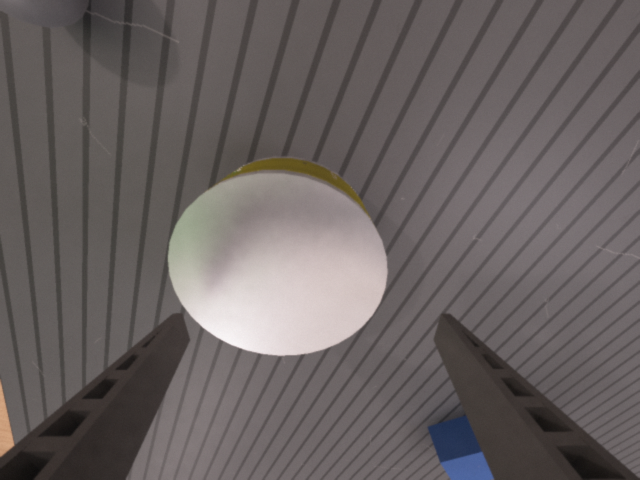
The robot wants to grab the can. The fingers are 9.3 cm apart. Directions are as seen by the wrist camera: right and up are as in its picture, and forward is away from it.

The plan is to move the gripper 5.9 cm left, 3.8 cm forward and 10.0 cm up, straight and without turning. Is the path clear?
No.

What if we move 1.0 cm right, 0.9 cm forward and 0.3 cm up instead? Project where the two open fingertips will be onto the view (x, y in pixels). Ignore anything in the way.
[223, 311] and [451, 311]

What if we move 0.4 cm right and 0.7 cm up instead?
[197, 306] and [447, 307]
